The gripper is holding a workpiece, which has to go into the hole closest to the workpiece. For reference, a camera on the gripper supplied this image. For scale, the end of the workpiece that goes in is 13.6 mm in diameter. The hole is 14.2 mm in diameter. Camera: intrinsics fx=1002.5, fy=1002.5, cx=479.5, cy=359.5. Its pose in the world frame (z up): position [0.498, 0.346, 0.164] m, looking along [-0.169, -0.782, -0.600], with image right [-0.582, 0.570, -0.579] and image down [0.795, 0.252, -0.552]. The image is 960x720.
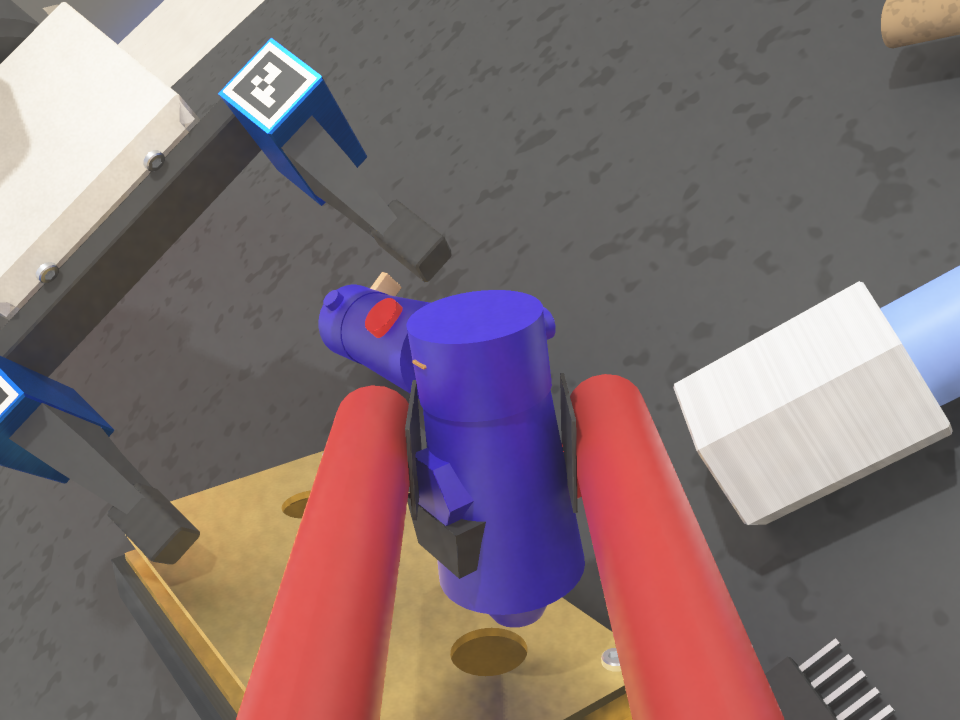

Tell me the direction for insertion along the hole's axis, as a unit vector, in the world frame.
[0.65, 0.00, -0.76]

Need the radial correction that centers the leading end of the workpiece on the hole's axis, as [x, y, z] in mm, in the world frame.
[3.7, -3.0, 3.2]

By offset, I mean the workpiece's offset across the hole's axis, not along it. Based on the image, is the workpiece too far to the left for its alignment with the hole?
No

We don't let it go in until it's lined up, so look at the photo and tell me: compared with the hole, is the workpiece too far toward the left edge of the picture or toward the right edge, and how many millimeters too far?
Toward the right edge, 6 mm

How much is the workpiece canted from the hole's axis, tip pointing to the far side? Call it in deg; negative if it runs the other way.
4

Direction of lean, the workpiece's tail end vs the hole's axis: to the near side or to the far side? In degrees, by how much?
near side, 4°

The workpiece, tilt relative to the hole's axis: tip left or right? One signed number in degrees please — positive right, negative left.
4

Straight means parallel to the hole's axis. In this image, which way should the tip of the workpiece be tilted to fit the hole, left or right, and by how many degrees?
Left, 4 degrees
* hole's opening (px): (488, 651)
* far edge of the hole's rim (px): (487, 627)
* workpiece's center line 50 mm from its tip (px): (480, 358)
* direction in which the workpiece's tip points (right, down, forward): [0.13, 0.90, 0.41]
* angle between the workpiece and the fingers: 85°
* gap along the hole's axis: 8 mm
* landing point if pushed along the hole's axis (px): (520, 648)
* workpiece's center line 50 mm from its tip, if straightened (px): (501, 348)
